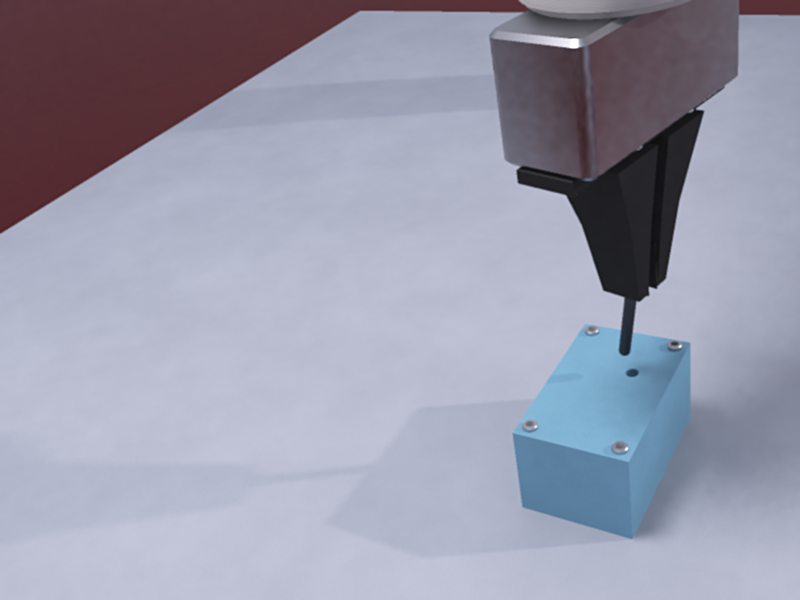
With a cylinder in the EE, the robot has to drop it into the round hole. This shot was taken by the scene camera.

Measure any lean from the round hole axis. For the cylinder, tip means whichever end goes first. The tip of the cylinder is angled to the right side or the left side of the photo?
It is angled to the left side.
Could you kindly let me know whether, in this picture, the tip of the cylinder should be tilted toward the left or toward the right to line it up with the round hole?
The tip should be tilted toward the right.
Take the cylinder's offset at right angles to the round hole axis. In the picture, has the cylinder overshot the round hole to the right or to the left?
It has overshot to the left.
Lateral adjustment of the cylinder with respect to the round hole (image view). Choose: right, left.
Right
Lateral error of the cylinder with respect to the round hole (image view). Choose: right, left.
Left
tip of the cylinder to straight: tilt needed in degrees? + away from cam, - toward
-5°
